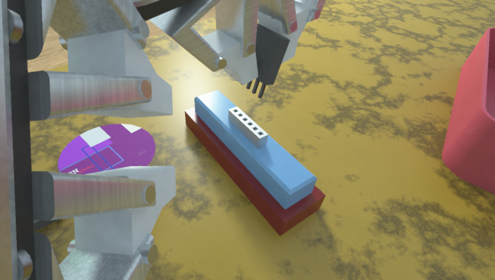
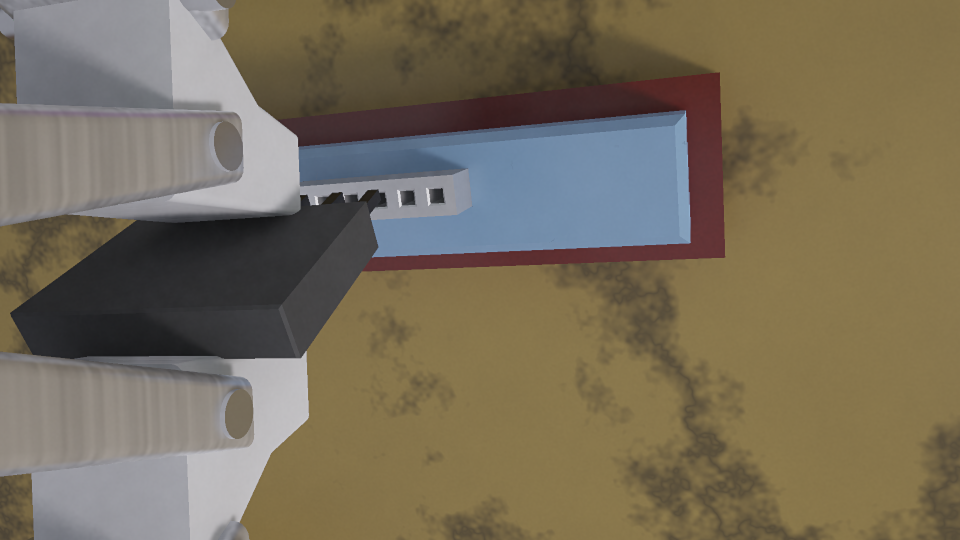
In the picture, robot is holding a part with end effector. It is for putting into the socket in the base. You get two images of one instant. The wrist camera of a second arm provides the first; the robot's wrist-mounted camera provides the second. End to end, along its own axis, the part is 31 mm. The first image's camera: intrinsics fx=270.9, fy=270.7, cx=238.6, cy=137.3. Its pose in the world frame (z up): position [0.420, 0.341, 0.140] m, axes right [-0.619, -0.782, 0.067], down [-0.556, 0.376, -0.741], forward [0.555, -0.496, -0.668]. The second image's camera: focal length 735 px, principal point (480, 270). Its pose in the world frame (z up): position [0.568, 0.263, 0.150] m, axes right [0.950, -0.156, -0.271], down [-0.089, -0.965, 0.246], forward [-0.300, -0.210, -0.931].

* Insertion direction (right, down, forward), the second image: [0.27, -0.25, 0.93]
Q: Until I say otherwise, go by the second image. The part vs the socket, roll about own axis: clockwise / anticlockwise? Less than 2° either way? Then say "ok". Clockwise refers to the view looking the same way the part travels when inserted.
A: ok
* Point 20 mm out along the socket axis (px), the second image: (305, 223)
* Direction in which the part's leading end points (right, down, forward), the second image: [0.22, -0.50, 0.84]
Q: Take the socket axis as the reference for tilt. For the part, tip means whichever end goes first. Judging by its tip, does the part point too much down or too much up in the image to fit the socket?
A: up
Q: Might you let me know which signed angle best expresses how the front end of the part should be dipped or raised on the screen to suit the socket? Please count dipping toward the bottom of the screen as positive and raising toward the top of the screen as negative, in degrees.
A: +16°
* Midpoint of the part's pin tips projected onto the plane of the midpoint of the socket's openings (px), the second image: (365, 177)
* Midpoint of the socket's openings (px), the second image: (364, 201)
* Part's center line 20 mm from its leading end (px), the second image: (208, 277)
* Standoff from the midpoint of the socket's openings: 25 mm
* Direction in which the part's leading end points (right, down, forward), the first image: [-0.28, 0.82, 0.51]
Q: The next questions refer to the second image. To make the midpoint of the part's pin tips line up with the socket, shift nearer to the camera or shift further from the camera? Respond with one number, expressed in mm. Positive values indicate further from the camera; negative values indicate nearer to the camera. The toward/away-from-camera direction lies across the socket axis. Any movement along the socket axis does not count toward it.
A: 2
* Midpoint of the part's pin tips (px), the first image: (245, 86)
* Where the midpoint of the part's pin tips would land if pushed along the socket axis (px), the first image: (241, 122)
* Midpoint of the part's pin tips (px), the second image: (286, 201)
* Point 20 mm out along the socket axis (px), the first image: (250, 93)
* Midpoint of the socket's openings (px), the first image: (247, 121)
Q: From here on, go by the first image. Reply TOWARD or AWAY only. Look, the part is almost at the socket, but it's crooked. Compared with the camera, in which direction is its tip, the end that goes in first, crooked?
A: TOWARD
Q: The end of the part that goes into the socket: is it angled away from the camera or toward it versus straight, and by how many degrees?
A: Toward the camera, 11°
